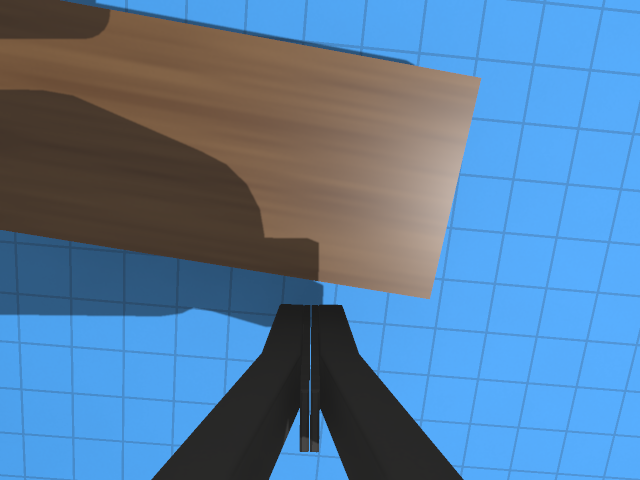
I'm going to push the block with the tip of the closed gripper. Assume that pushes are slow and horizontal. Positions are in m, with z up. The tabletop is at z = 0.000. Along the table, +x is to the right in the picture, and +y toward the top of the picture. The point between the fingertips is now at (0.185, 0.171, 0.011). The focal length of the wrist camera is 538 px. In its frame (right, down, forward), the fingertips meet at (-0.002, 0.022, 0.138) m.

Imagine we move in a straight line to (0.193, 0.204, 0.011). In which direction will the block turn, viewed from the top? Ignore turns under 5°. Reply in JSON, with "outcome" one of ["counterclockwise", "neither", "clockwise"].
{"outcome": "counterclockwise"}

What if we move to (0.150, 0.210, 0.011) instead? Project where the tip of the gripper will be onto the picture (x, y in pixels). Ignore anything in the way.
(161, 174)
